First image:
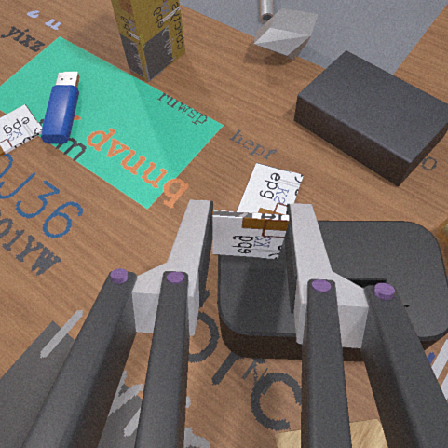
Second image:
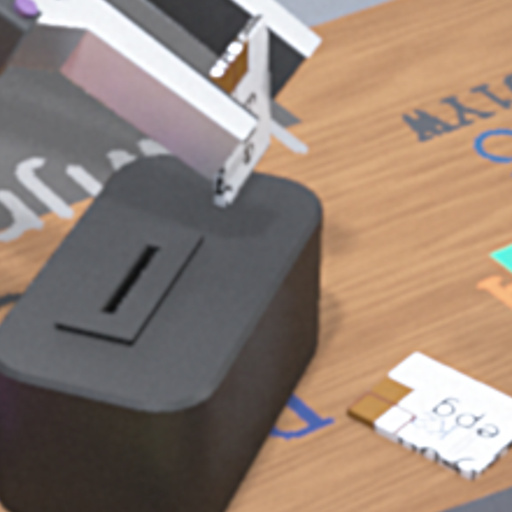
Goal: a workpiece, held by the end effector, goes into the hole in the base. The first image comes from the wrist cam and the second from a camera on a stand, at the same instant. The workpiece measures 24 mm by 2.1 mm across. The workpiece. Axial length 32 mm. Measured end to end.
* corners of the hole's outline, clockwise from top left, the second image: (148, 242), (160, 244), (113, 313), (100, 310)
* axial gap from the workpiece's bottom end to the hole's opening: 3 mm
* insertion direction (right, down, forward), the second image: [-0.01, 0.83, 0.55]
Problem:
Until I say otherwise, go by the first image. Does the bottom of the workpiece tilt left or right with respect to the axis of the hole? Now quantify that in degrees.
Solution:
left, 3°
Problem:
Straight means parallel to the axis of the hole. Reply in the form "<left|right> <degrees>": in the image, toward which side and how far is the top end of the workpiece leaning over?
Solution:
right 3
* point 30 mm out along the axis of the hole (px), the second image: (128, 146)
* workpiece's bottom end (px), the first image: (244, 254)
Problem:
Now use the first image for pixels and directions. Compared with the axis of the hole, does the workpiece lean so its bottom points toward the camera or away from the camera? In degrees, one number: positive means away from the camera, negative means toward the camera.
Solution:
1
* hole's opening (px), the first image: (350, 282)
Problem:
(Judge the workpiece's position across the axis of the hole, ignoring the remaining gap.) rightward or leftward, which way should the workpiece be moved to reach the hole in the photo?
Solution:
rightward
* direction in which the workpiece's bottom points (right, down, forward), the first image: [0.06, 0.49, 0.87]
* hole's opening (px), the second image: (131, 277)
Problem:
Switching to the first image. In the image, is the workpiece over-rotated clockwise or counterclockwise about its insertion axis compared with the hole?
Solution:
clockwise
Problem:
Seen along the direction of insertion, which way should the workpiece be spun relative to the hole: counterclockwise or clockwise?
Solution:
It should be spun counterclockwise.
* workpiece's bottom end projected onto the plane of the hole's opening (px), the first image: (244, 257)
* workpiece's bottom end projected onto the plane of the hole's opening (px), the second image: (243, 187)
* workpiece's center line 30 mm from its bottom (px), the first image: (250, 218)
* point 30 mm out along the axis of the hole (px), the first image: (369, 247)
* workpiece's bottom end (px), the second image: (243, 176)
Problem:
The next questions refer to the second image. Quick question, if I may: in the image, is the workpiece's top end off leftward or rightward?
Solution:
It is off 2° leftward.
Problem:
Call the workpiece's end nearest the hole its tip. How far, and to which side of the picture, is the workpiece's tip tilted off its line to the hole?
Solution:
2° to the right
